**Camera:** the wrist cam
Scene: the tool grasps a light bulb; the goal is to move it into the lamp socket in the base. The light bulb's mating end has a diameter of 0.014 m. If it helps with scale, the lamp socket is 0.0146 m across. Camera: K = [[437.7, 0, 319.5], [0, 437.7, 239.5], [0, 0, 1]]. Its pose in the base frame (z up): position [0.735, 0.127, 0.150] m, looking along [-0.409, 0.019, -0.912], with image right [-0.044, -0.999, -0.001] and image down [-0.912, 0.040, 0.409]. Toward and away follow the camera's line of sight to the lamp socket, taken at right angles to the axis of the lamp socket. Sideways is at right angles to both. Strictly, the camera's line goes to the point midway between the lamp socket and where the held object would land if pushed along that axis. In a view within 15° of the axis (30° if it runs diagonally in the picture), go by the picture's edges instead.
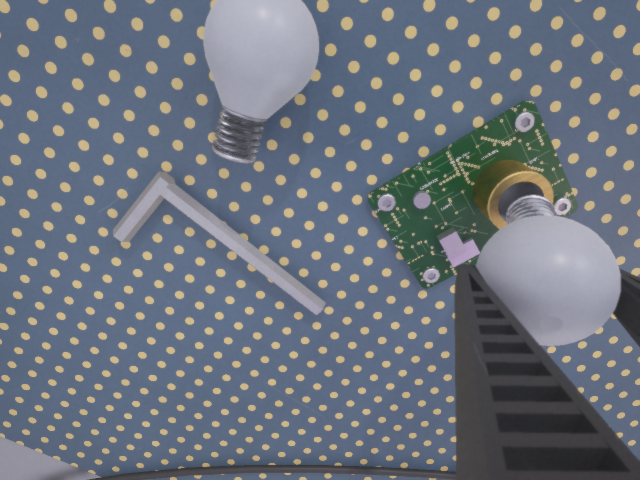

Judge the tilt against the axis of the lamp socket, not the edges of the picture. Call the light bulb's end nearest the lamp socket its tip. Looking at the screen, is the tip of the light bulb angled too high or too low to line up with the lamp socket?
Too high
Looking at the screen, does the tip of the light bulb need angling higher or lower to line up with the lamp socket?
Lower
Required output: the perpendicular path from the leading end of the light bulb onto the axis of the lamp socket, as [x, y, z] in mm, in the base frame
[0.9, 0.0, 0.0]
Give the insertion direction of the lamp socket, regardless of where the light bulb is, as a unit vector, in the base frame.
[0.00, 0.00, -1.00]
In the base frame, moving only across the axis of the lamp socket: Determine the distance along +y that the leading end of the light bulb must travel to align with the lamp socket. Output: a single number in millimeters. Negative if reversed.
0.0
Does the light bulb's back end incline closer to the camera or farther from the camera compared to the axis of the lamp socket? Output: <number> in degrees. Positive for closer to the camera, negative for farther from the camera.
+7
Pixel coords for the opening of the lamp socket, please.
[521, 203]
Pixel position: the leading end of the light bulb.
[530, 214]
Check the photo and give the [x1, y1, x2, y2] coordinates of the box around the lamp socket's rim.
[497, 181, 544, 224]
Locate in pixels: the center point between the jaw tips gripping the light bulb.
[533, 277]
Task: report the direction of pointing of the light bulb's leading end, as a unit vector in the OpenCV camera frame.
[0.28, -0.55, 0.79]
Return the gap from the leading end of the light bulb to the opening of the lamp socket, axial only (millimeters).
7.2 mm
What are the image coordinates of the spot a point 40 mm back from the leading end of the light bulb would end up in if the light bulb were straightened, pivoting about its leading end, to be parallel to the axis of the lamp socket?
[609, 278]
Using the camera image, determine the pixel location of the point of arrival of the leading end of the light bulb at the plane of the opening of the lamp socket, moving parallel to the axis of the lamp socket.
[520, 206]
